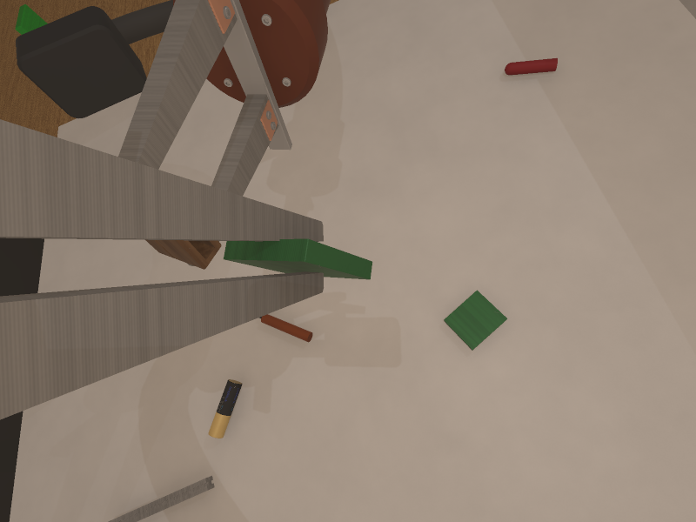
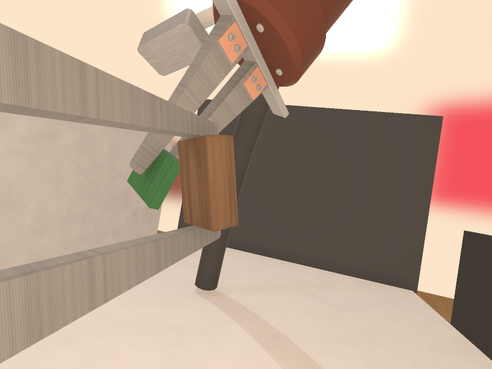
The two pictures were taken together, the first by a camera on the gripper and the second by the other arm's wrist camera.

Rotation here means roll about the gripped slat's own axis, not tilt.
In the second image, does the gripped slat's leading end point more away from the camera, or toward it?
Toward
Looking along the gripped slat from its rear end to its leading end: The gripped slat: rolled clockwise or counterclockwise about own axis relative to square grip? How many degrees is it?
13° clockwise
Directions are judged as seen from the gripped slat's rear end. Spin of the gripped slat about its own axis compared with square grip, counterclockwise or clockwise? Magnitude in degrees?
13° clockwise
